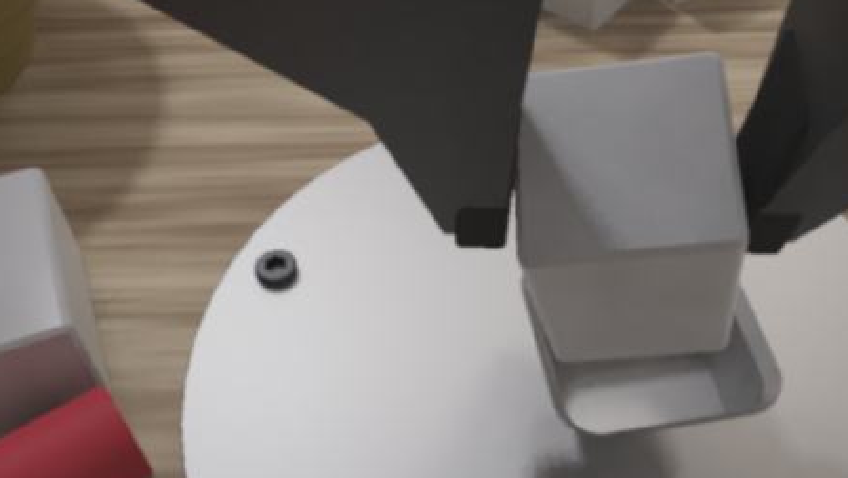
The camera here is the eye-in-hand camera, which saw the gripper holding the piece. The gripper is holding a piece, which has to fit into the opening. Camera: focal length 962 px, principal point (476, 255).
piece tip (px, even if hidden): (633, 277)
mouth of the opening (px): (646, 328)
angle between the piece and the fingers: 13°
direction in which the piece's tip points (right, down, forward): [0.18, 0.37, 0.91]
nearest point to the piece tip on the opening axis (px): (660, 274)
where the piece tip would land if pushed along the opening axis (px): (621, 331)
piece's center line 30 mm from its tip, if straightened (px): (670, 110)
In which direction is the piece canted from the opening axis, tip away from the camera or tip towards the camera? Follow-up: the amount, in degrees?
away, 20°
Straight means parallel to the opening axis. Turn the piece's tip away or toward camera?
toward
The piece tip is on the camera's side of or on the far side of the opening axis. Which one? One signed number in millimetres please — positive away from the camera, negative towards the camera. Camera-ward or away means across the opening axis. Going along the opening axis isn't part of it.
-1.6
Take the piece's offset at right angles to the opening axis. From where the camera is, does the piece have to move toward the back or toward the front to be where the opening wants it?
back
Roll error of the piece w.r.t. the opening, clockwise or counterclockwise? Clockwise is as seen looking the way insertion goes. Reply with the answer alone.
clockwise
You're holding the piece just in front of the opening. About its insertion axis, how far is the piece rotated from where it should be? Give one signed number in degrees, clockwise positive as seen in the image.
+11°
